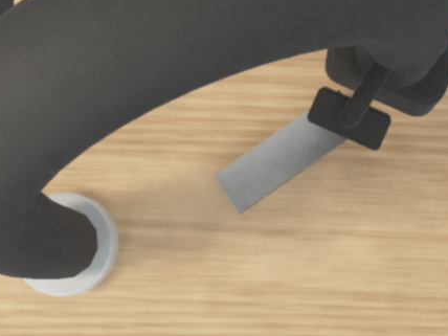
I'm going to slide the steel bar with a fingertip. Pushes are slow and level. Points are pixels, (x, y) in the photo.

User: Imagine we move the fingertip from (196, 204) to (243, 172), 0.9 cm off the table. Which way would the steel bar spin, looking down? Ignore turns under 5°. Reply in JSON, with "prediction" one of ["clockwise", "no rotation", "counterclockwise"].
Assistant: {"prediction": "no rotation"}
